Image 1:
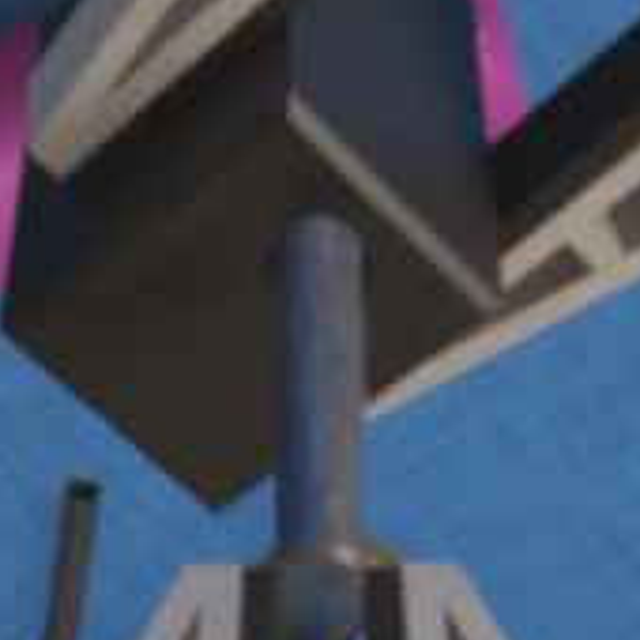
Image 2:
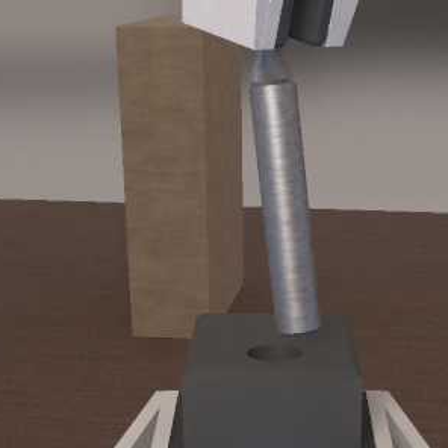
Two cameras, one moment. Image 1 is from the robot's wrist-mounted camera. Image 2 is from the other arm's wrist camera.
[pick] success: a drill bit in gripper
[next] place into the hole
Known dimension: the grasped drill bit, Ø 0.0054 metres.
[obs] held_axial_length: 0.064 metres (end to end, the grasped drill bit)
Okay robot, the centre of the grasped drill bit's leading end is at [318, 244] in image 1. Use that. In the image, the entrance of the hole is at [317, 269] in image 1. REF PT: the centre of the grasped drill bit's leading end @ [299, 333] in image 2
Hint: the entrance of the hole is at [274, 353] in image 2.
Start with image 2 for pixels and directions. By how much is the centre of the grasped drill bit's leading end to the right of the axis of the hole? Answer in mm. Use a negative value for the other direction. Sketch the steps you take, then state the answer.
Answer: Leading end at [299, 333], hole at [274, 353]
Gap along the axis ≈ 3.4 mm
Pushed straight in, it lands at [298, 359]
Its miss has a component of 24.5 px right
Scale that way ≈ 8.19 px/mm
Offset = 24.5 / 8.19 = 3.0 mm
Answer: +3.0
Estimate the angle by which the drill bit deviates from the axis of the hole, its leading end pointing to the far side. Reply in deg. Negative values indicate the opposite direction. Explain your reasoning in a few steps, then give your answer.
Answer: If it were straight, the drill bit would be seen about 74° from end-on
It's seen about 79° from end-on
Its back end leans 79 - 74 = 5° to the far side, so its leading end points to the near side
Answer: -5
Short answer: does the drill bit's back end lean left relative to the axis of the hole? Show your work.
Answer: Leading end at [299, 333]
30 mm back along its center line: [270, 70]
If it were straight, that would be at [301, 68]
The difference has a component of 31.0 px left
At about 9.03 px/mm, that's 31.0 / 9.03 = 3.4 mm
Its back end leans asin(3.4 / 30) = 7° that way, so its leading end points right
Answer: Yes
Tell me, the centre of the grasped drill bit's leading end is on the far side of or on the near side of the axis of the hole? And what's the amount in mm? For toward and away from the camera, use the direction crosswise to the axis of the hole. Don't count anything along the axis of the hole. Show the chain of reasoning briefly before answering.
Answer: Image 2: leading end at [299, 333], hole at [274, 353]
Image 1: leading end at [318, 244], hole at [317, 269]
Let g be the gap along the axis, d the offset away from image 2's camera, and s the offset to the right in image 2
s ≈ 3.0 mm
In image 2 it looks 2.4 mm out along the axis: 0.95 g + 0.3 d = 2.4
In image 1 it looks 0.1 mm across the axis (right is positive): -0.76 d - 0.65 s = 0.1
Solving: g = 3.4 mm, d = -2.7 mm
Answer: 2.7 mm to the near side
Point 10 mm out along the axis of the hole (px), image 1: [317, 357]
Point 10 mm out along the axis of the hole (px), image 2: [274, 273]
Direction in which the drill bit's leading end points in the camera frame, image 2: [0.11, 0.95, 0.28]
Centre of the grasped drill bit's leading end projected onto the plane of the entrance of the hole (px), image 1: [318, 216]
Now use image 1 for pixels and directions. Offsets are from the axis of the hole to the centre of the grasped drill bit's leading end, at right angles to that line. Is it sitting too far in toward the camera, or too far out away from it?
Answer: Too far in toward the camera
